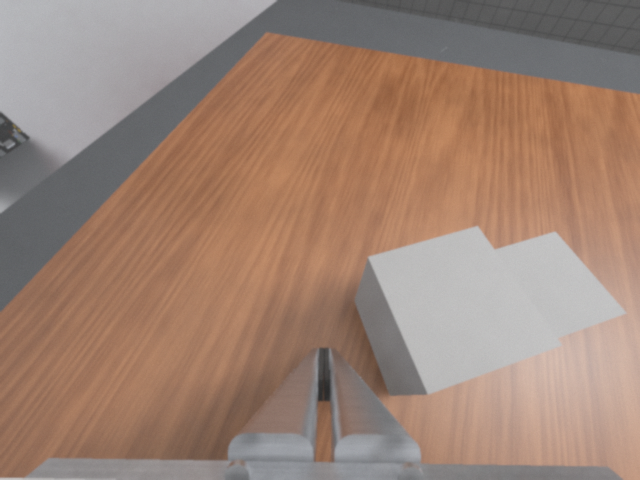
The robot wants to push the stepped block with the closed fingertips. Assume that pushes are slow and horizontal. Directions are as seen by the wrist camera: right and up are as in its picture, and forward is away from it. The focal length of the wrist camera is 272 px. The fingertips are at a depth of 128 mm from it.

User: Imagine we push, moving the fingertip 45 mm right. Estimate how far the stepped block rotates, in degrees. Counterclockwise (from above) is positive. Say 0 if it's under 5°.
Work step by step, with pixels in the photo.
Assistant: The push goes from [324, 356] to [418, 355].
In the photo, it goes mostly right.
The center of mass is at [462, 308]. Projected to the push's height, it's at [453, 314].
The push's line passes below the center of mass.
Pushing right, below the center of mass, turns it counterclockwise.
Answer: 16
